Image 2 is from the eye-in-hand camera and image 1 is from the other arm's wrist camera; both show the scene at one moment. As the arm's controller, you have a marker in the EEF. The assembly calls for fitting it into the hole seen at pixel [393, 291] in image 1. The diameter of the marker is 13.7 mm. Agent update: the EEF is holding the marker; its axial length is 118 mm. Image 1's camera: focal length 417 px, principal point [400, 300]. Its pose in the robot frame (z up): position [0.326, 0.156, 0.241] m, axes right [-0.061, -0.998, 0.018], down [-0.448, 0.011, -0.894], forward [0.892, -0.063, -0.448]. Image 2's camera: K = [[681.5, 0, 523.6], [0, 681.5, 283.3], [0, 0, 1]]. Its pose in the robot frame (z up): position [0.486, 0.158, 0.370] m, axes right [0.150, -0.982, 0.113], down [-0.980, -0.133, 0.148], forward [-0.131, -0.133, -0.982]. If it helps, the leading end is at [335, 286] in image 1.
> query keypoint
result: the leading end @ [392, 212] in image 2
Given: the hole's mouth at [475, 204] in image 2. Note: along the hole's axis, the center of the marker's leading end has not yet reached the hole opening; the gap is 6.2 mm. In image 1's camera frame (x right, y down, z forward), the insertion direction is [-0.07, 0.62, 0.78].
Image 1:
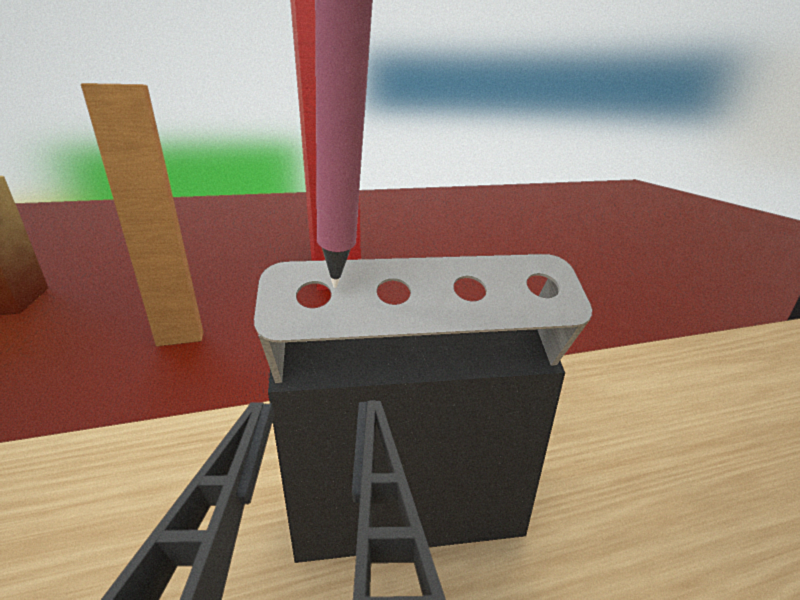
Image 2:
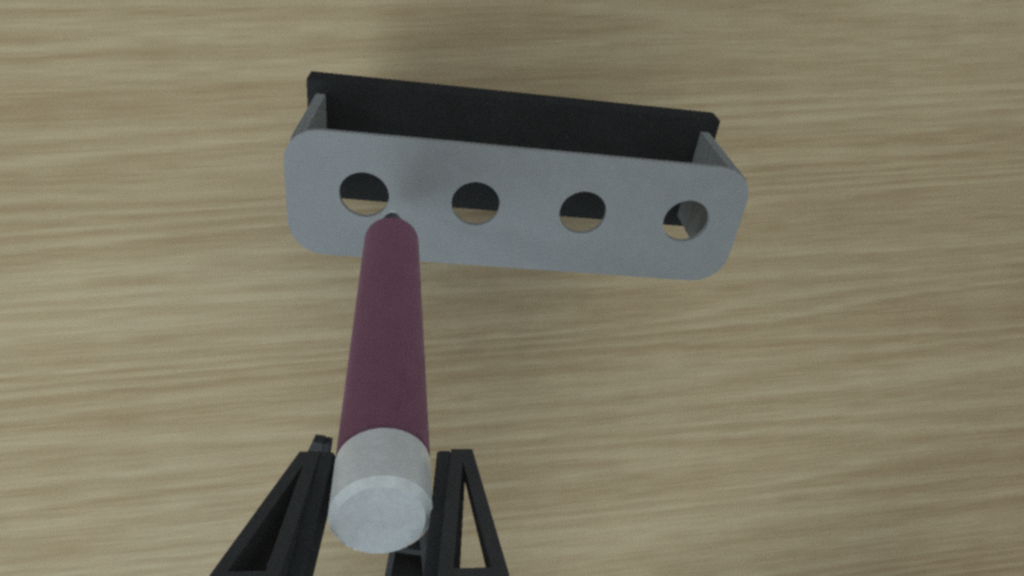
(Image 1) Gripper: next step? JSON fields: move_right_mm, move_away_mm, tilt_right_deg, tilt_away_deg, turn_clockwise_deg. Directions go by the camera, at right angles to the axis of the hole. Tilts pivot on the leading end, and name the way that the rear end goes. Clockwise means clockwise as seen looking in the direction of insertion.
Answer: {"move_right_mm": 23.4, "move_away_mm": 3.1, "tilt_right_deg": -4, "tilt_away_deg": -8, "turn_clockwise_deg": 0}
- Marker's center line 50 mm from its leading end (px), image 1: [338, 166]
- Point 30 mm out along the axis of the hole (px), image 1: [398, 237]
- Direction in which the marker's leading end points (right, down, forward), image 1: [-0.13, 0.72, 0.68]
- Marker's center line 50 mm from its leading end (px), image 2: [389, 291]
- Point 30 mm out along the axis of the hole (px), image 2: [476, 257]
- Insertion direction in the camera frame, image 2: [-0.07, -0.55, 0.83]
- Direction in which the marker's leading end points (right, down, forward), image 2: [-0.16, -0.44, 0.89]
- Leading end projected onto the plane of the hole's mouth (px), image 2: [394, 202]
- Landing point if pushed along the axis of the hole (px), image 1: [335, 296]
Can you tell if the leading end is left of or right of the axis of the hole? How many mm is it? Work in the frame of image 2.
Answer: Left, 23 mm
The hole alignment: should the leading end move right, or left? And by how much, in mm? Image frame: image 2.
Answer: Right, 23 mm
